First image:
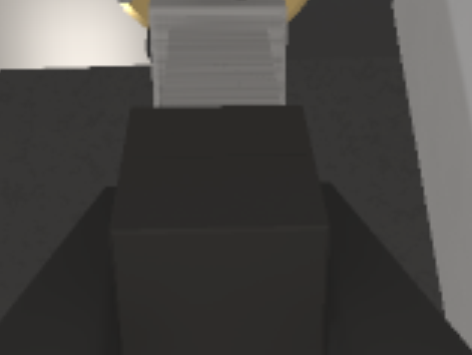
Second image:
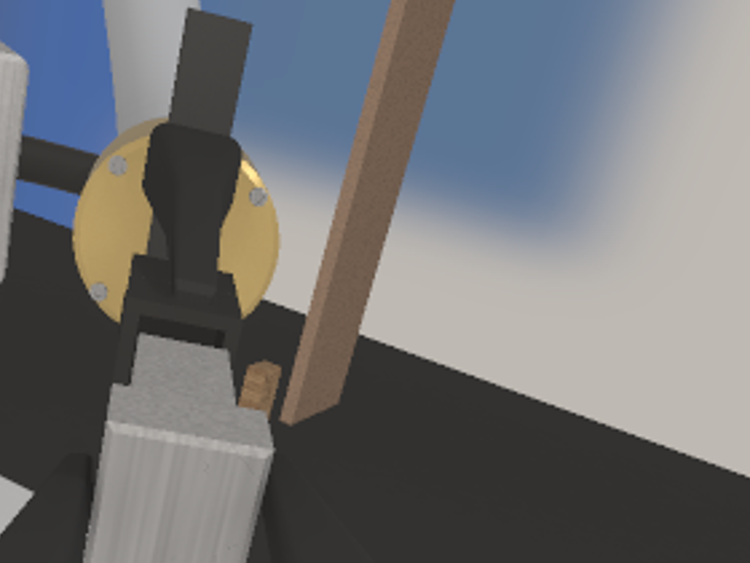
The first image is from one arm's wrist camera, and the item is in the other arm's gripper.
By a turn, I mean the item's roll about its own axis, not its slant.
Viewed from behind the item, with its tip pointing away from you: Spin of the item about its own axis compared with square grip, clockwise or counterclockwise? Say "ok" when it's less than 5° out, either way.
Clockwise
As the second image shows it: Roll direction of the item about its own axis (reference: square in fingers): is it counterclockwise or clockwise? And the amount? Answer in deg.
Clockwise, 11°
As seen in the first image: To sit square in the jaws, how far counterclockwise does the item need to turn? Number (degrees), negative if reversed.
-11
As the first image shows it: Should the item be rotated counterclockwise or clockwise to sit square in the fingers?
Clockwise
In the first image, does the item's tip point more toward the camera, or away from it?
Toward
